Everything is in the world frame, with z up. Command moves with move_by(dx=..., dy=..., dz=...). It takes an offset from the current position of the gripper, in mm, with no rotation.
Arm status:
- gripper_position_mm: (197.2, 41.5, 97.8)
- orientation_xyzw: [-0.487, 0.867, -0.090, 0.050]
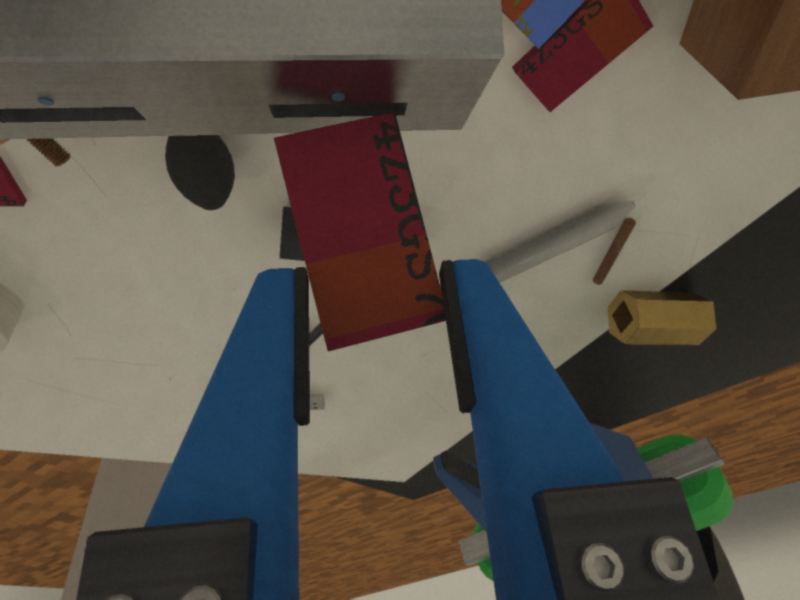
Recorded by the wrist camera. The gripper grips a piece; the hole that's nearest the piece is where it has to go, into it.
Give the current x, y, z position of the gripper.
(197.2, 41.5, 97.8)

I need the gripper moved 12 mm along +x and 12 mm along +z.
move_by(dx=12.0, dy=0.0, dz=12.0)
